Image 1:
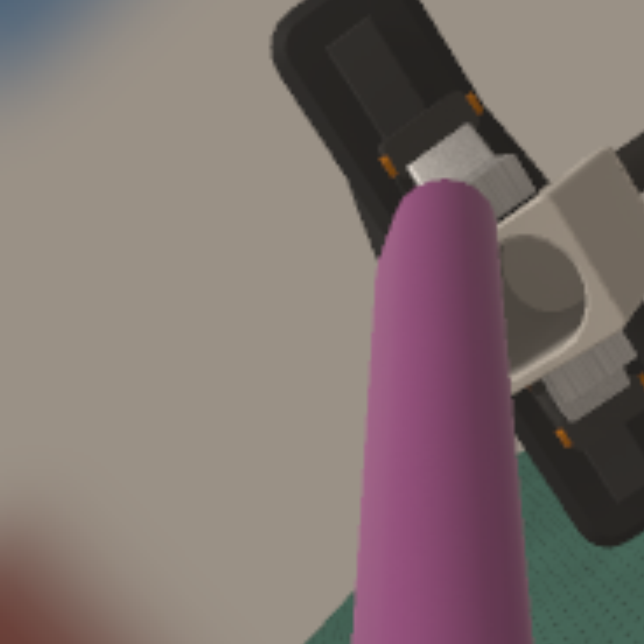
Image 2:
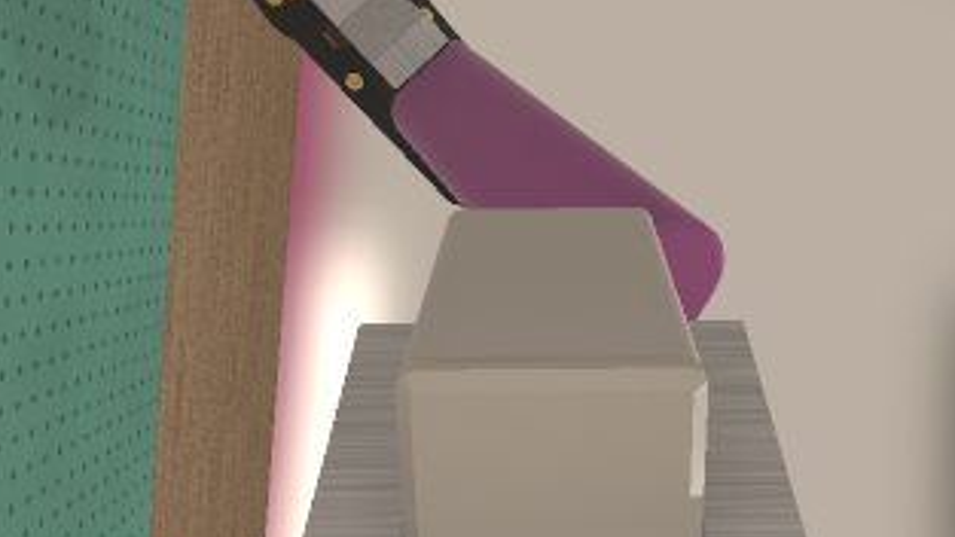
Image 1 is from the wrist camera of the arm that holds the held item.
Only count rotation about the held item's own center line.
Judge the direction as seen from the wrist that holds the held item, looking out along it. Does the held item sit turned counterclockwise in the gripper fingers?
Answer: No

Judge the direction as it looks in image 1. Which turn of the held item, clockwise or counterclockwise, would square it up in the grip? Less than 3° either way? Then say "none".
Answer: Counterclockwise

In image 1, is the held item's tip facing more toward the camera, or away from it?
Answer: Away
